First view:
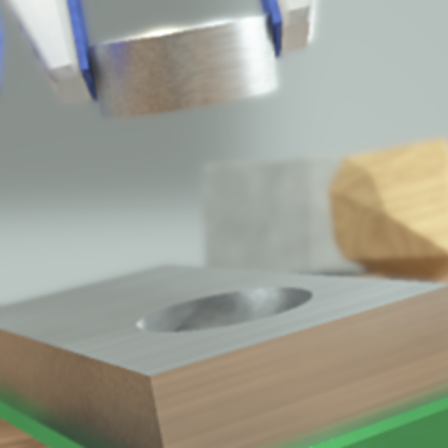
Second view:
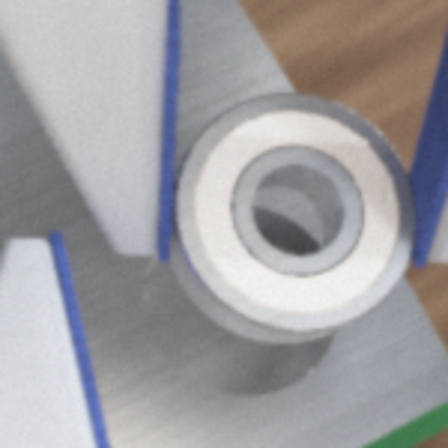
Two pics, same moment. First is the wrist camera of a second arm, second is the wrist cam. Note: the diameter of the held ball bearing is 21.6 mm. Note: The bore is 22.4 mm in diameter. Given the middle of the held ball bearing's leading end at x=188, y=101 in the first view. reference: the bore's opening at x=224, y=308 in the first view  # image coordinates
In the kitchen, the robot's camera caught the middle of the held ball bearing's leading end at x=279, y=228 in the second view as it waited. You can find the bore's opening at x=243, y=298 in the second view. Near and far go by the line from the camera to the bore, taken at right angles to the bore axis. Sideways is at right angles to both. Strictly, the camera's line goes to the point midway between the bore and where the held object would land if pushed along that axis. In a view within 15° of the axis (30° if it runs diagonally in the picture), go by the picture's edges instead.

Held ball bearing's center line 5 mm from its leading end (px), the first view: x=182, y=58
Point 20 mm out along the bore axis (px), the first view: x=196, y=149
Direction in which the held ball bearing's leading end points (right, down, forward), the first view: [0.16, 0.94, 0.31]
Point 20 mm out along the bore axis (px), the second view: x=270, y=249
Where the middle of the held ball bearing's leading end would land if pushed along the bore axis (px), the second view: x=243, y=295
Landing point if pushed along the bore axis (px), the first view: x=224, y=307
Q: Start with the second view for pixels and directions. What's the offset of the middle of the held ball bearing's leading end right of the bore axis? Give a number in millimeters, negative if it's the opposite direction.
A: -0.2
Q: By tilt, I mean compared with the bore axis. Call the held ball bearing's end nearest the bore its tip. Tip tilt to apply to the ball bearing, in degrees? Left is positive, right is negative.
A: -4°
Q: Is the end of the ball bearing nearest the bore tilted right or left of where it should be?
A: left
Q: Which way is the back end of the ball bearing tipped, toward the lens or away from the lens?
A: Toward the lens
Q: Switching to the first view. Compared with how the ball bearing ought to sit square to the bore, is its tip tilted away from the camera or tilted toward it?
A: Away from the camera
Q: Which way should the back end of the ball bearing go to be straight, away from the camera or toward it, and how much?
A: Away from the camera, 6 degrees.
